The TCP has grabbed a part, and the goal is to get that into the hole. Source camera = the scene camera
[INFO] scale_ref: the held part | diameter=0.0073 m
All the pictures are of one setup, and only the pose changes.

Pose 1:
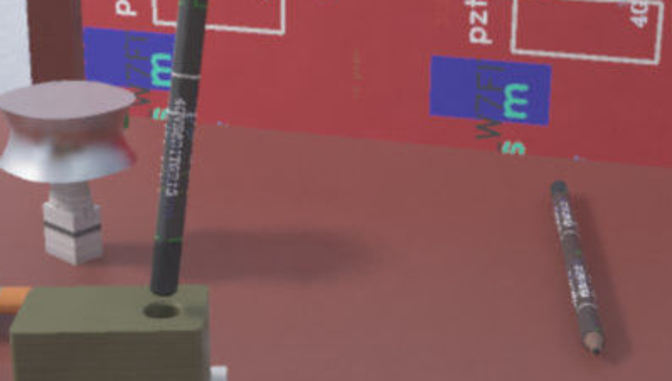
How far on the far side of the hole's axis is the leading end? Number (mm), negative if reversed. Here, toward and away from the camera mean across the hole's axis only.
0.0
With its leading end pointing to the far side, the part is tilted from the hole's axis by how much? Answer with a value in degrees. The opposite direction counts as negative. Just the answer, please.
-7
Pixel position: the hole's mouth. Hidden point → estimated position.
(163, 309)
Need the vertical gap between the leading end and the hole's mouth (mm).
4.7

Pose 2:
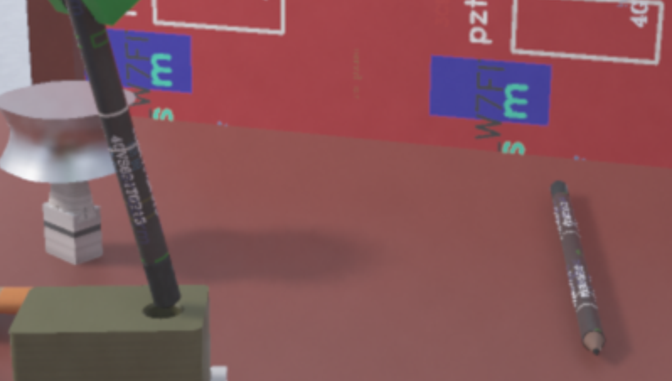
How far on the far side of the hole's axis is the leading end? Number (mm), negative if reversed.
0.9
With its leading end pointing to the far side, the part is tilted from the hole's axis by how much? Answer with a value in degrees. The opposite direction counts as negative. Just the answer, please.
9
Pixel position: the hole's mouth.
(163, 309)
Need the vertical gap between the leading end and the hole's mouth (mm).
1.7

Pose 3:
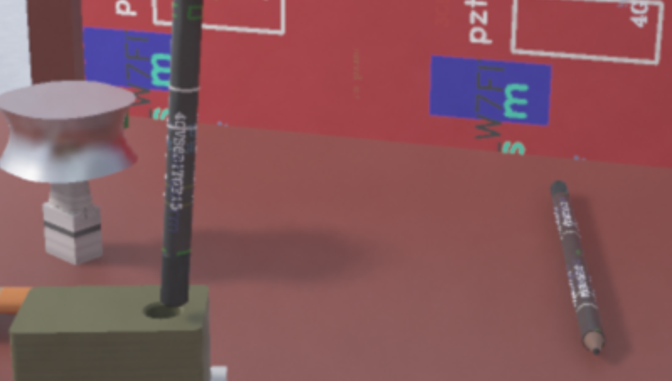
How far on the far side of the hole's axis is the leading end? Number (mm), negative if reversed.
-4.2
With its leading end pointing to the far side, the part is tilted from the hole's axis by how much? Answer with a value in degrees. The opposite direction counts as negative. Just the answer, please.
-1
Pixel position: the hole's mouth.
(163, 309)
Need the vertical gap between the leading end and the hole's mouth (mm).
3.6

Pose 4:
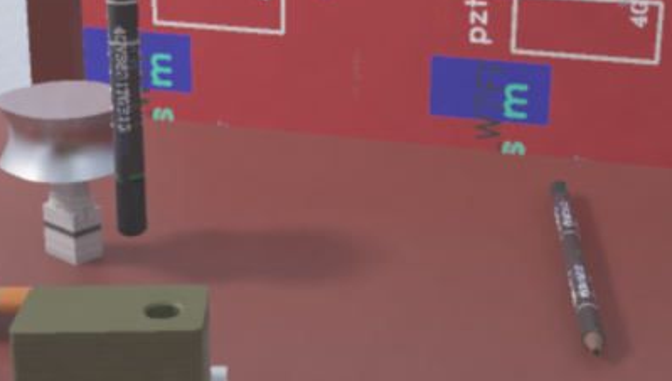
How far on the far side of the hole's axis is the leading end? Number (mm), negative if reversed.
-9.9
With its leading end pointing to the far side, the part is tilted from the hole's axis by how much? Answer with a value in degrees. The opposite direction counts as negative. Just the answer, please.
-2
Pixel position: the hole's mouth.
(163, 309)
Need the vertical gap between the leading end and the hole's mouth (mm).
26.1

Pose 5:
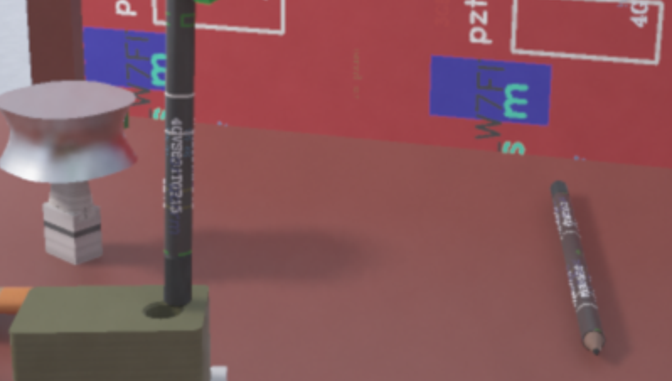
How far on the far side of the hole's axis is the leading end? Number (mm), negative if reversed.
3.1
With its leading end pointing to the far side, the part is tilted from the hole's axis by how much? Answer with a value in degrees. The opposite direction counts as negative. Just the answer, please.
1
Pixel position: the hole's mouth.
(163, 309)
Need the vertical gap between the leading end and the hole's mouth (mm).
0.3

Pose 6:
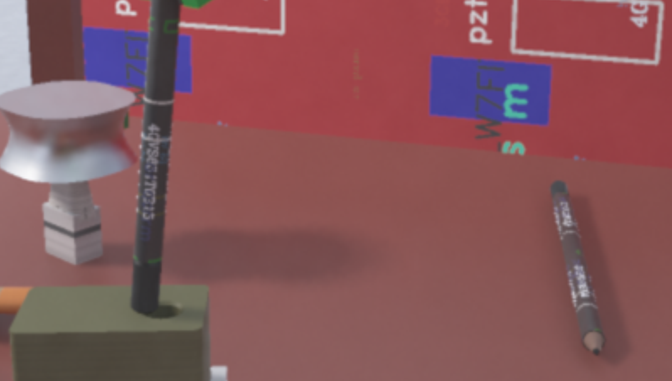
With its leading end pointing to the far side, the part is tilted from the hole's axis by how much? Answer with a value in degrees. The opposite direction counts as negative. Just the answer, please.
2
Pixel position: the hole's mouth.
(163, 309)
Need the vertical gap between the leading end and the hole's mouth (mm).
0.4

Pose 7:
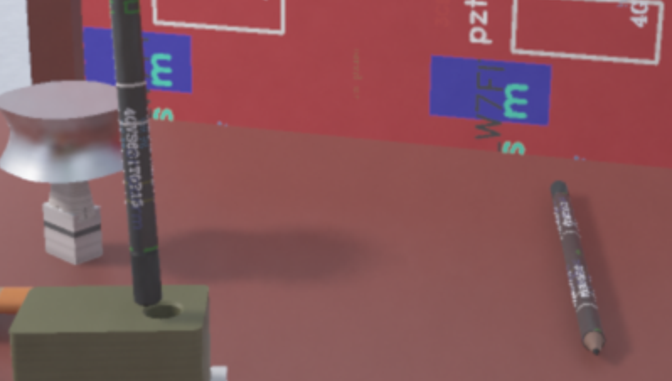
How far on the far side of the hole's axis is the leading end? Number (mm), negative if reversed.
-2.4
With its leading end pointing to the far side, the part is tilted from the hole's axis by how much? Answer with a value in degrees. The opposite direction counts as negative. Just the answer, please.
-5
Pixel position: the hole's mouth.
(163, 309)
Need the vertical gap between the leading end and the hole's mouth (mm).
3.5

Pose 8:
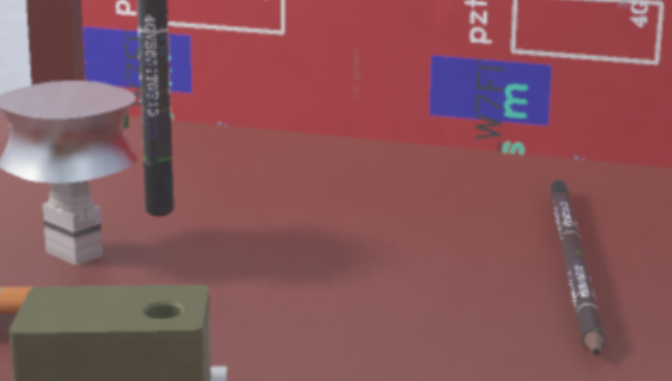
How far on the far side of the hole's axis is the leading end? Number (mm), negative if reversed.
0.0
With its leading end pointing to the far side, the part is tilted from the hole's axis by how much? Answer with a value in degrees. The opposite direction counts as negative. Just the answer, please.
0
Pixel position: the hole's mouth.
(163, 309)
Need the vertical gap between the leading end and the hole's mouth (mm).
27.2
